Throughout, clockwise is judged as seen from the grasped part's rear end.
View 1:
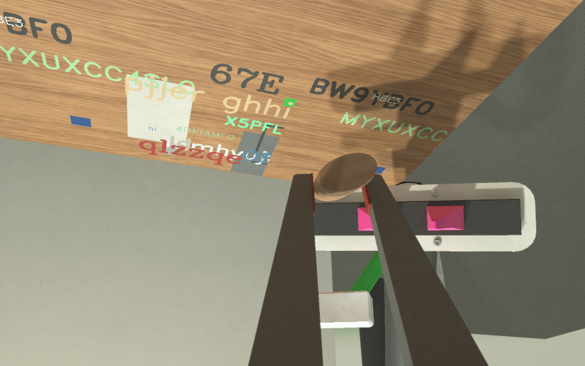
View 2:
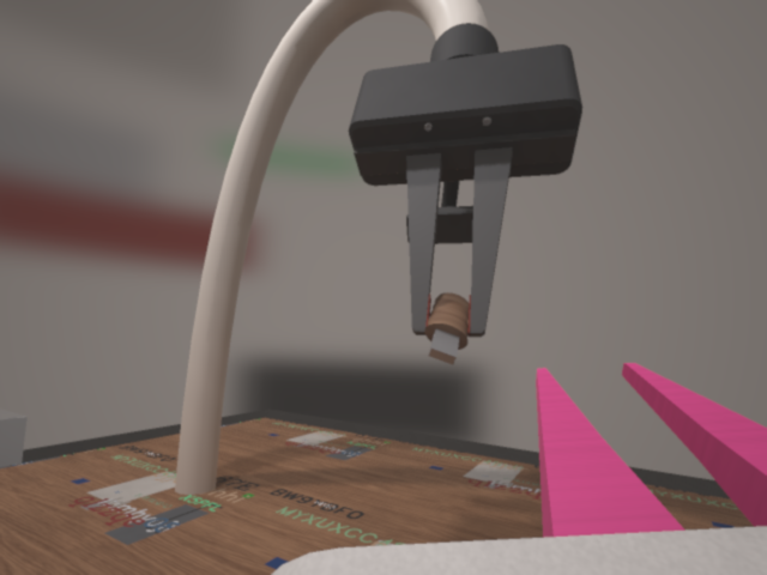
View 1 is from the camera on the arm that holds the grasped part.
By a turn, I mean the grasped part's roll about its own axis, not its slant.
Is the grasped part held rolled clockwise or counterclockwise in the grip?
counterclockwise
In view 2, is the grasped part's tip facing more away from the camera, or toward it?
toward
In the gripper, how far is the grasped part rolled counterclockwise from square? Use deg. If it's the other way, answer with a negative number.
20
